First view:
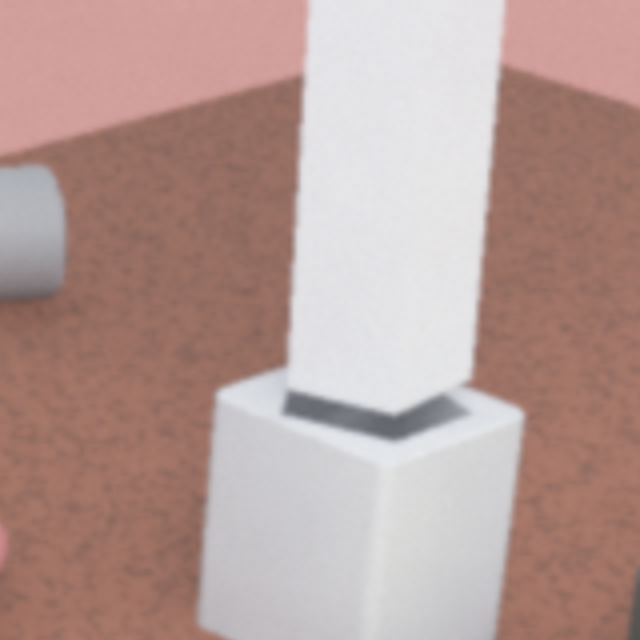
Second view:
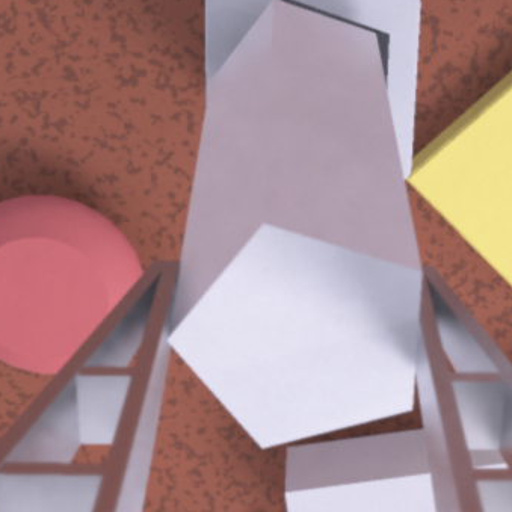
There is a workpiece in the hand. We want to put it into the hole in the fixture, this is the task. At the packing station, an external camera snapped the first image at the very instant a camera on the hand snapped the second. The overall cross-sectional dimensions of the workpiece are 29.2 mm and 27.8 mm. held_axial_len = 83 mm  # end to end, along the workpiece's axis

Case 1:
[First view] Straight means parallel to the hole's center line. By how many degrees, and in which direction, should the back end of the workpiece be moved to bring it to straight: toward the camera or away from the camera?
4°, away from the camera

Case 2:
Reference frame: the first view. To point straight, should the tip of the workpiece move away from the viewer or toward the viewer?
toward

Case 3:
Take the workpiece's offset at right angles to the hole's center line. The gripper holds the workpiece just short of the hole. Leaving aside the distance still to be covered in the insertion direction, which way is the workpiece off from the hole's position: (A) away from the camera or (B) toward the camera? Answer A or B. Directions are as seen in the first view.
A

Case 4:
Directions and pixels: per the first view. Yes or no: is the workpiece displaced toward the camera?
No

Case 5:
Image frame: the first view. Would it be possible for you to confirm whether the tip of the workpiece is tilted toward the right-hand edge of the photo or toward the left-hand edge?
It is tilted toward the right-hand edge.

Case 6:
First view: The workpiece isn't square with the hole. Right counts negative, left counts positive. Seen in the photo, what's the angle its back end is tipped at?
2°
